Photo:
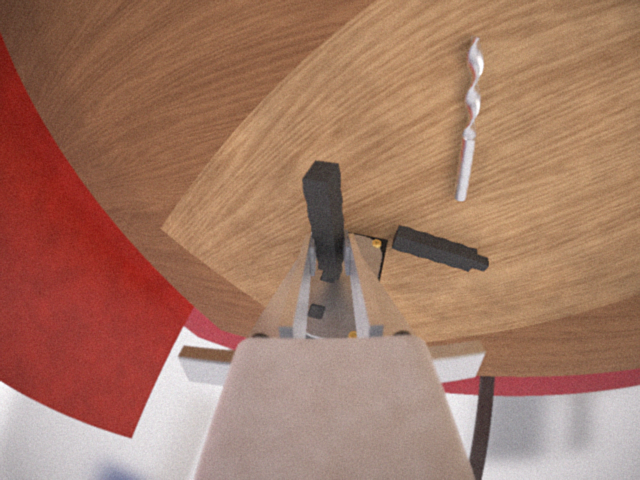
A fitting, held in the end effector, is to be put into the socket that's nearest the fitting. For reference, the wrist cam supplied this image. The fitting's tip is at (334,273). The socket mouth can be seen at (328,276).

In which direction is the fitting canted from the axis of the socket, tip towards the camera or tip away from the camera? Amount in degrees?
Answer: 1 degree towards
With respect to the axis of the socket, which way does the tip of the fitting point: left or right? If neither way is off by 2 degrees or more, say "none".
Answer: right
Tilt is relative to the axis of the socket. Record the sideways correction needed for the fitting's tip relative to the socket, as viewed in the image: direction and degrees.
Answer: Left, 3°
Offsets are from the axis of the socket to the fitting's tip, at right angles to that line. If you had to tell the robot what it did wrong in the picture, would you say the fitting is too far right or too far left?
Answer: I'd say it's too far right.
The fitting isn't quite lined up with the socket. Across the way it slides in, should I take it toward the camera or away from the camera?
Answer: away
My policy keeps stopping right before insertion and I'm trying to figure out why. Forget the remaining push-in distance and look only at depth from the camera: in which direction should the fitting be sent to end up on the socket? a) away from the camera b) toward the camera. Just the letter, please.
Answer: a
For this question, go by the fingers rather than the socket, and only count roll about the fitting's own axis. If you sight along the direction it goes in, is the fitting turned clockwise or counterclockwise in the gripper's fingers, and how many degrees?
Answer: Clockwise, 21 degrees
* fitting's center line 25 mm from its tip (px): (330,247)
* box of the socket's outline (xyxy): [319, 268, 337, 283]
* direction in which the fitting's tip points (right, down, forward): [0.09, 0.66, 0.75]
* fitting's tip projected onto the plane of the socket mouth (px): (334,277)
